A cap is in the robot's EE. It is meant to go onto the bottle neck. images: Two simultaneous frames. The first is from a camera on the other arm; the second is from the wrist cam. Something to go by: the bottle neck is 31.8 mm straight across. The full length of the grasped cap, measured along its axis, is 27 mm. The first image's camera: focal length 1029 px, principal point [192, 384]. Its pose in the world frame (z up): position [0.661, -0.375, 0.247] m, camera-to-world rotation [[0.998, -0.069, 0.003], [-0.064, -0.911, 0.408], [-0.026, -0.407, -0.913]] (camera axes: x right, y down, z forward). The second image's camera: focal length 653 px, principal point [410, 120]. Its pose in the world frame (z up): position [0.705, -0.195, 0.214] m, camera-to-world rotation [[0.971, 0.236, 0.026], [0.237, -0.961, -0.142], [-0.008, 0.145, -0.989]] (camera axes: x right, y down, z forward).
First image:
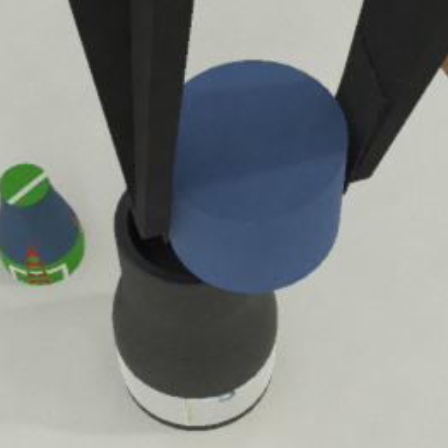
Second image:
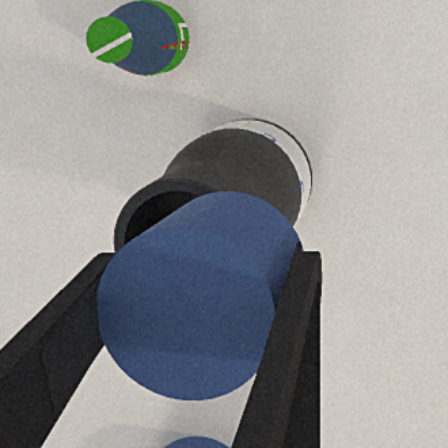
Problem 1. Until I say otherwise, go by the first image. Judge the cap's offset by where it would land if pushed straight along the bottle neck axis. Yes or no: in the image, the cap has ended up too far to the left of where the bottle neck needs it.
No

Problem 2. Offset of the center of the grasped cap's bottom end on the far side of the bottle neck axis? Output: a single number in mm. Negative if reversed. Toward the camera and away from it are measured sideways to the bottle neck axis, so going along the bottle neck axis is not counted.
-0.3

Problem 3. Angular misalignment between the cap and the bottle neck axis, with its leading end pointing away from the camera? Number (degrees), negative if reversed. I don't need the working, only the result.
1
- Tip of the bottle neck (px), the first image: [190, 219]
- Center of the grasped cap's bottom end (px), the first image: [253, 217]
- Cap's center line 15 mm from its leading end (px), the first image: [251, 175]
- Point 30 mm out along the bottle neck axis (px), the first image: [185, 127]
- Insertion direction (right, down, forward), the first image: [0.03, 0.41, 0.91]
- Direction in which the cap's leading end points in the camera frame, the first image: [0.08, 0.39, 0.92]
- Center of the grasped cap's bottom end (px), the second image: [231, 264]
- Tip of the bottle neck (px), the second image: [180, 245]
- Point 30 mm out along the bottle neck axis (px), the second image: [123, 298]
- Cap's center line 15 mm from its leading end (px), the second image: [207, 290]
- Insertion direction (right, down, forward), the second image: [0.01, -0.14, 0.99]
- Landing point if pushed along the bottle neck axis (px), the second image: [232, 263]
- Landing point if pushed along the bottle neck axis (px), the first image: [252, 220]
